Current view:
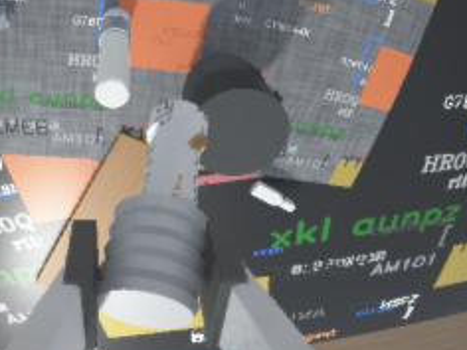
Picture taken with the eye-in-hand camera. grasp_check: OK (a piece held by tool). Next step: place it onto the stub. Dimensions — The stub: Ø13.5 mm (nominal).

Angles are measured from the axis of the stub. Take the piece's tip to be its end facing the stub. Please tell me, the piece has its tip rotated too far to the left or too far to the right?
Too far to the right.

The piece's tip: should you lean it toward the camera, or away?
away

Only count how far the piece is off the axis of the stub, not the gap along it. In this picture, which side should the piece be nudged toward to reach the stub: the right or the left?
It should be nudged toward the left.

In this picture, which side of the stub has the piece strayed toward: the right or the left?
It has strayed toward the right.

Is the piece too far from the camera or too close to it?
Too far from the camera, by 5.9 mm.
